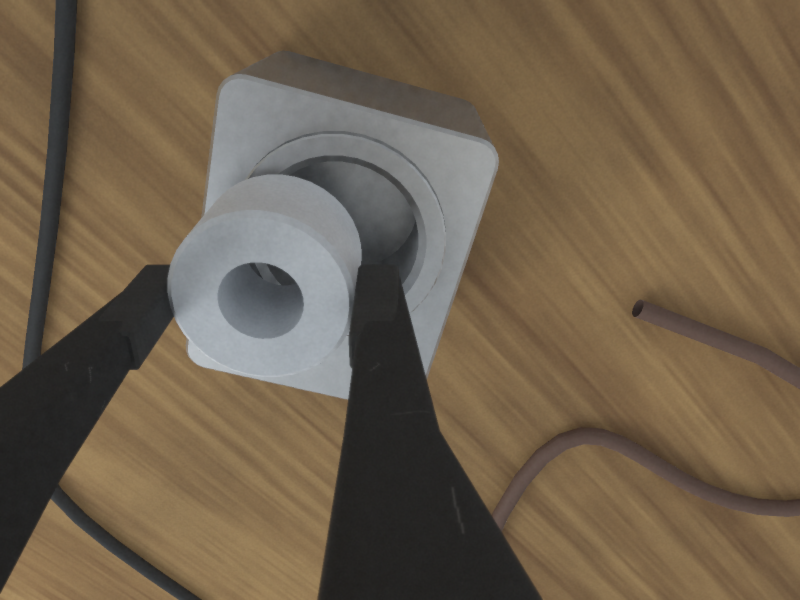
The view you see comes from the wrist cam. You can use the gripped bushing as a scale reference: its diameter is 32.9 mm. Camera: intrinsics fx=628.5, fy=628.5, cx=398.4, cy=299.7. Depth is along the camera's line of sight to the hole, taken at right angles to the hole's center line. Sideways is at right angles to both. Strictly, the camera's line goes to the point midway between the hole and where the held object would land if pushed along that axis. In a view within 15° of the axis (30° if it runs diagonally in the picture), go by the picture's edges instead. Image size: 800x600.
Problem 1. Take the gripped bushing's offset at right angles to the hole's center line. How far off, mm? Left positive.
10.0 mm
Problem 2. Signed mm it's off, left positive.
10.0 mm
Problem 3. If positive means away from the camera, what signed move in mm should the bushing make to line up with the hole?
-5.7 mm
